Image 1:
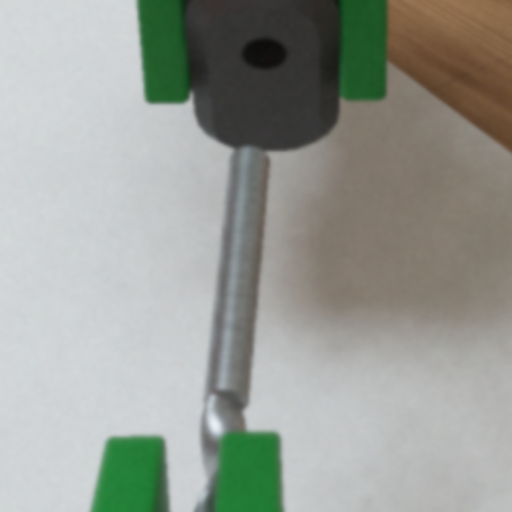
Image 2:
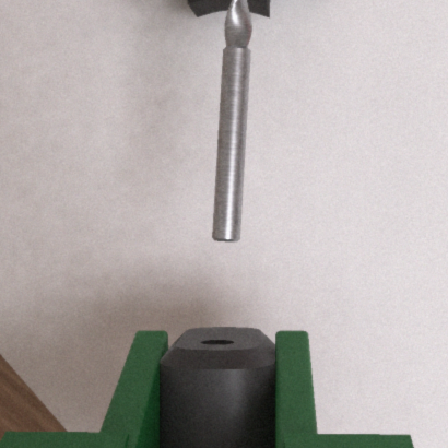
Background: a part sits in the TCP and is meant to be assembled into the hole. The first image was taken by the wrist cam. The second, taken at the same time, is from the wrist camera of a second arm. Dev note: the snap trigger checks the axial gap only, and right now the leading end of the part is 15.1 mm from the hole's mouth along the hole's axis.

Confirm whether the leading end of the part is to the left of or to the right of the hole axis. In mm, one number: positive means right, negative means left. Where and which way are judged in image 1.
-1.4
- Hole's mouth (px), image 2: [217, 342]
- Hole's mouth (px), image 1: [264, 53]
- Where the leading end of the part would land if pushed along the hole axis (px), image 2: [226, 342]
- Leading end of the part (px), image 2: [225, 241]

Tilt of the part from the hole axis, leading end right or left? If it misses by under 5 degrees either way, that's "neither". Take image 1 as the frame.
neither

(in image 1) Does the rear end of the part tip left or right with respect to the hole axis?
Left

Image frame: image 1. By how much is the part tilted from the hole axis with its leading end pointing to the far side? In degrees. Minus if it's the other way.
-1
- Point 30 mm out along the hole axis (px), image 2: [217, 143]
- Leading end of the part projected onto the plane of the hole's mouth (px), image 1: [252, 51]

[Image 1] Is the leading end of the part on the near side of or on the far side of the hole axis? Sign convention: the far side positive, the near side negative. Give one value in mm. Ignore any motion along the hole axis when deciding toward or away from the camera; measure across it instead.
-0.3
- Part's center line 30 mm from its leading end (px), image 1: [225, 410]
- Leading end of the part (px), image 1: [249, 157]
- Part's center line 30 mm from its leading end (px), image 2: [237, 44]

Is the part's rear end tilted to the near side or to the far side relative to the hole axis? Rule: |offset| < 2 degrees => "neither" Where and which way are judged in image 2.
neither
